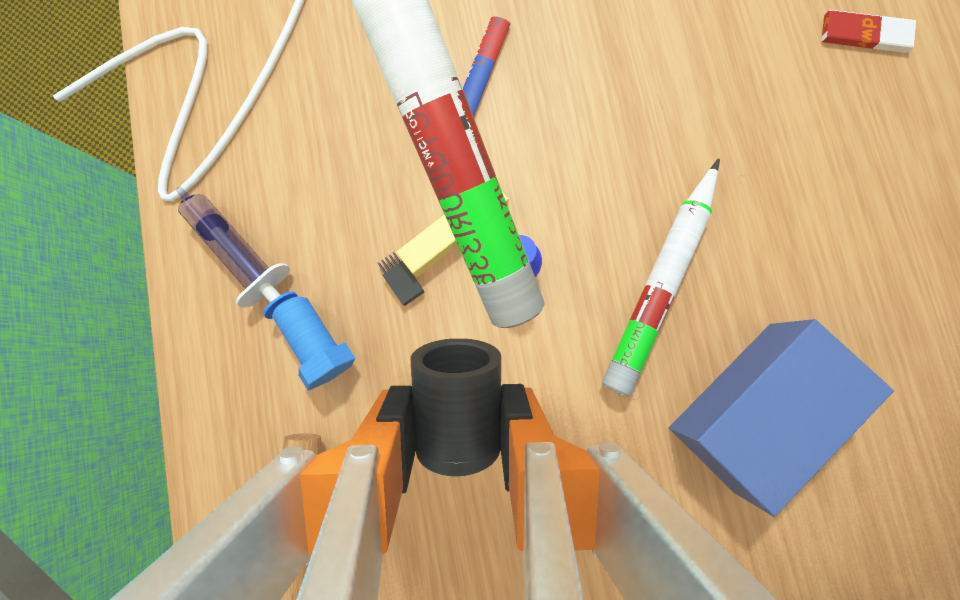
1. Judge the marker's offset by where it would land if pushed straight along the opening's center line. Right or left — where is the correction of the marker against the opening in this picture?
Left

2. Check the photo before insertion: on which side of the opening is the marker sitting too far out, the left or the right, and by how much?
The right, 17.8 mm

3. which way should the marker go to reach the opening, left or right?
left

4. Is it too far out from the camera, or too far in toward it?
Too far in toward the camera, 3.8 mm.

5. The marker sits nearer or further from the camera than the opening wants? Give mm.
Nearer, 3.8 mm.

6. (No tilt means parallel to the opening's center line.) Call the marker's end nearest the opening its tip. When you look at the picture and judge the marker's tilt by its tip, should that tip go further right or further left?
The tip should go further left.

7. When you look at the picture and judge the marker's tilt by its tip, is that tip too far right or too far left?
The tip is too far right.

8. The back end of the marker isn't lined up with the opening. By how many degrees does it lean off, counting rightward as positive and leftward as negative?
-22°

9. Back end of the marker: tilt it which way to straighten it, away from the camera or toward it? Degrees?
Away from the camera, 2°

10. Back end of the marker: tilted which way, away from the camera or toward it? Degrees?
Toward the camera, 2°

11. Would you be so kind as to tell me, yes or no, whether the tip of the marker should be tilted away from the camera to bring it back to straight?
No
